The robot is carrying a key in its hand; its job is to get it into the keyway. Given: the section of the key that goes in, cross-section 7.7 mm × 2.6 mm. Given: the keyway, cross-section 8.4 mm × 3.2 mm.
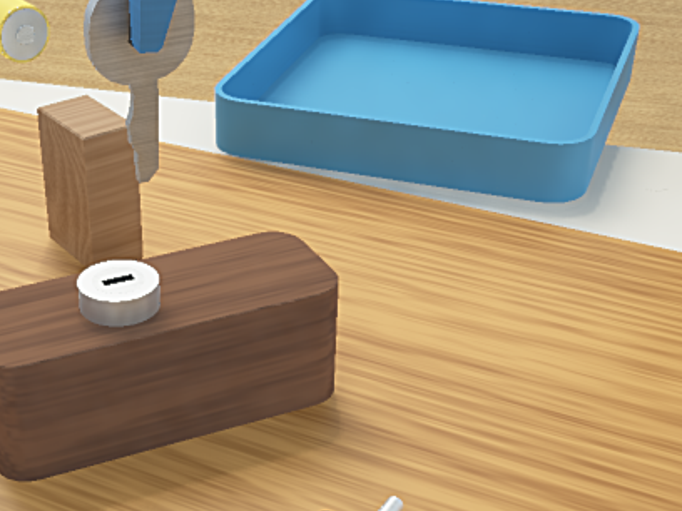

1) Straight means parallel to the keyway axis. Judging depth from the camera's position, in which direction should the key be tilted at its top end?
Away from the camera's position
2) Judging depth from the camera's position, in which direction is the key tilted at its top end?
Toward the camera's position
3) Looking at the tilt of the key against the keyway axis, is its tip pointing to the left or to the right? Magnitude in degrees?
2° left
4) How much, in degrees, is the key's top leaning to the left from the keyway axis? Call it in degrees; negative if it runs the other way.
-2
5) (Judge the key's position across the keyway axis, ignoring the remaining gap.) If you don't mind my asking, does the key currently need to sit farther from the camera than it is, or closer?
farther
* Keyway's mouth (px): (118, 280)
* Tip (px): (142, 180)
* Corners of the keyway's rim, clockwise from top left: (100, 280), (131, 273), (135, 279), (104, 286)
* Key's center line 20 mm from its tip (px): (141, 105)
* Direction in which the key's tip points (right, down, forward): [0.00, 0.78, 0.63]
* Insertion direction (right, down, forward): [0.04, 0.83, 0.56]
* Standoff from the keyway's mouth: 28.9 mm
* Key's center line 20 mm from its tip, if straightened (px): (138, 102)
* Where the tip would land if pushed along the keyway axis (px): (147, 283)
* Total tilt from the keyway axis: 5°
